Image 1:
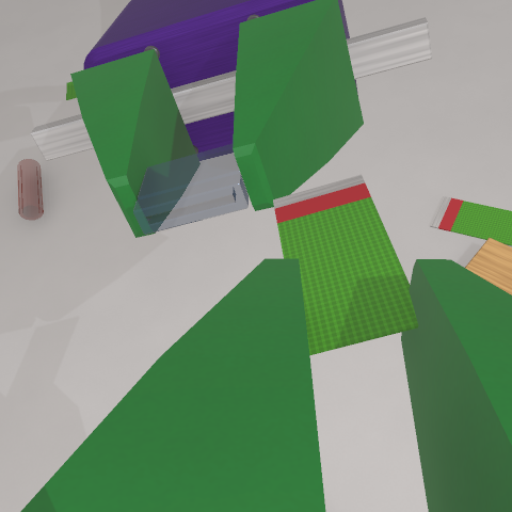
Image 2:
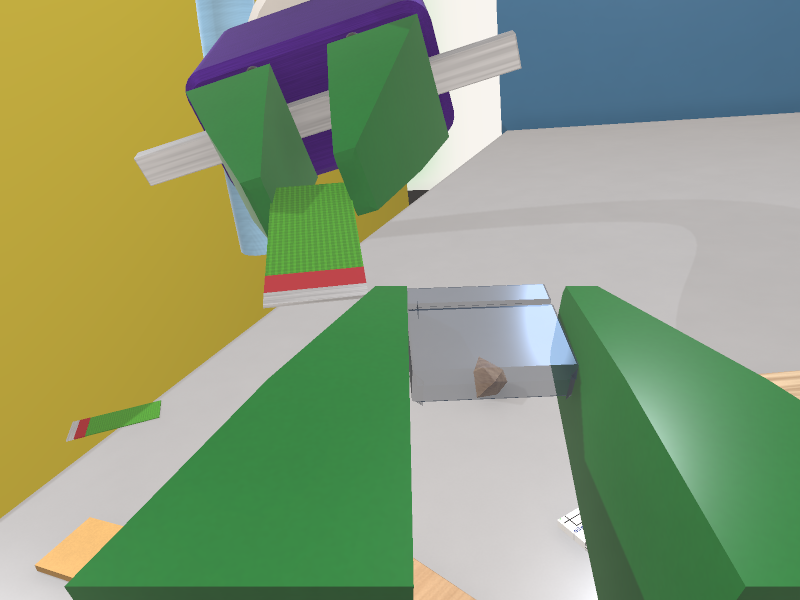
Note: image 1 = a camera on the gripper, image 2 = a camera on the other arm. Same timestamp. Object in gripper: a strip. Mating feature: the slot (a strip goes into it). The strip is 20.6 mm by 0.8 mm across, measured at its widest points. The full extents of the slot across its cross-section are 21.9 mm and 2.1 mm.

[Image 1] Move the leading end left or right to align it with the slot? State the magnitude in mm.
Left, 29.2 mm

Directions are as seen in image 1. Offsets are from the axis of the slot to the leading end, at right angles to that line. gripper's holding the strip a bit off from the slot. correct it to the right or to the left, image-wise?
to the left

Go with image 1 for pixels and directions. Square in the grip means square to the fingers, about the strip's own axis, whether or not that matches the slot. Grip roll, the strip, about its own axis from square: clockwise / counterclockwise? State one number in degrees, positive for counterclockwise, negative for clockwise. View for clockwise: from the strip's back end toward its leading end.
16

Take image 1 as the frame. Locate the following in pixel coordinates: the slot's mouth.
(190, 210)

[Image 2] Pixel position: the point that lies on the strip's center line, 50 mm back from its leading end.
(310, 187)

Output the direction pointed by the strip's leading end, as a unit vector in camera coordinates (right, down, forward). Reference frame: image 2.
[0.14, 0.60, -0.79]

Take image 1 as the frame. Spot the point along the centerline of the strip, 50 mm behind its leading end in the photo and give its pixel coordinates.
(362, 337)

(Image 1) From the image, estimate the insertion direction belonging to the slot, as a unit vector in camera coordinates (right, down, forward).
[0.01, -0.62, 0.78]

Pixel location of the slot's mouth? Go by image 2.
(473, 299)

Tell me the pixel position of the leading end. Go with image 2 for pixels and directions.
(316, 301)

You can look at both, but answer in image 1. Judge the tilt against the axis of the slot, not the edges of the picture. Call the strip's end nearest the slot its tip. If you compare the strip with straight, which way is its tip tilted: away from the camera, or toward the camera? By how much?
Away from the camera, 2 degrees

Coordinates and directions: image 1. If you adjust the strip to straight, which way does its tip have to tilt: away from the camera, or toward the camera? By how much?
Toward the camera, 2 degrees

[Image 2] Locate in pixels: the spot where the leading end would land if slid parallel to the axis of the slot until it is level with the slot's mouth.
(315, 310)

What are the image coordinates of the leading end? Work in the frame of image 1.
(317, 188)

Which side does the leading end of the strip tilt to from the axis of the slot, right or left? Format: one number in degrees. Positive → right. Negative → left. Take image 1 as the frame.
-5

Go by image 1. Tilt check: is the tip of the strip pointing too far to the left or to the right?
left

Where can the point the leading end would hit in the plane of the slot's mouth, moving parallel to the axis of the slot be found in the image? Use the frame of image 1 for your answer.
(316, 182)

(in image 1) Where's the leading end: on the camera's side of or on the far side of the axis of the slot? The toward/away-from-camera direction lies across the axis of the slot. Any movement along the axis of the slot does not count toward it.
Camera's side

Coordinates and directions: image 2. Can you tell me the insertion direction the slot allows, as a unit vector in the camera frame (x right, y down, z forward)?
[0.06, 0.60, -0.80]

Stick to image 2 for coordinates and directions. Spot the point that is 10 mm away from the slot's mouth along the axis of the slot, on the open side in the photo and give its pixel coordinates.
(465, 270)

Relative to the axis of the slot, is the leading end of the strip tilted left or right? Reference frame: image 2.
Right
